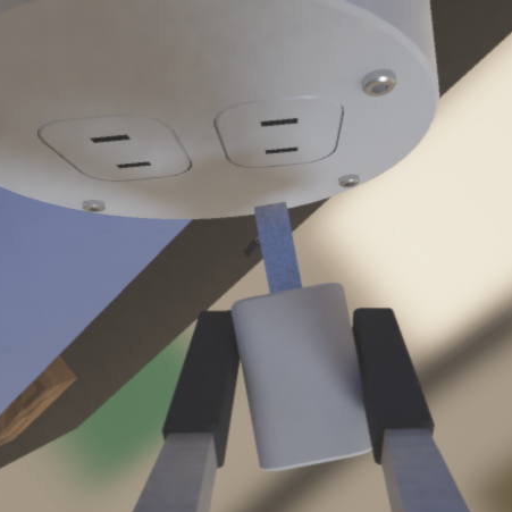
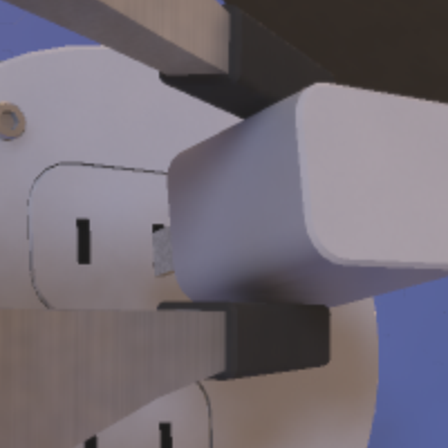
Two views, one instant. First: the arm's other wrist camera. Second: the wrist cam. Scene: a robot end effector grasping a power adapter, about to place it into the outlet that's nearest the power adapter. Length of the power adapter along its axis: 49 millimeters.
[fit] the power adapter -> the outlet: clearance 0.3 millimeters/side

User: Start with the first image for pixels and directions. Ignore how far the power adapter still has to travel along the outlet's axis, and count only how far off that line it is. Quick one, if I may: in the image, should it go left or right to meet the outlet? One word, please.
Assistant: right
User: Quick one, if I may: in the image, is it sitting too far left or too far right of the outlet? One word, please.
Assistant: left
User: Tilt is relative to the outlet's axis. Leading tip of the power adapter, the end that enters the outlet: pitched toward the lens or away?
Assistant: Away
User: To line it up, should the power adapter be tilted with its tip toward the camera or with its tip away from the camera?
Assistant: Tilt it 2.9° with its tip toward the camera.
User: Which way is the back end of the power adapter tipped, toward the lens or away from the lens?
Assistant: Toward the lens
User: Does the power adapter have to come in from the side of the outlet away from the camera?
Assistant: Yes
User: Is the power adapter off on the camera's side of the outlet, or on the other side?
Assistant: the other side
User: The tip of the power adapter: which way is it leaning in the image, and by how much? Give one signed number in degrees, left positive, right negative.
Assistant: 4.9°
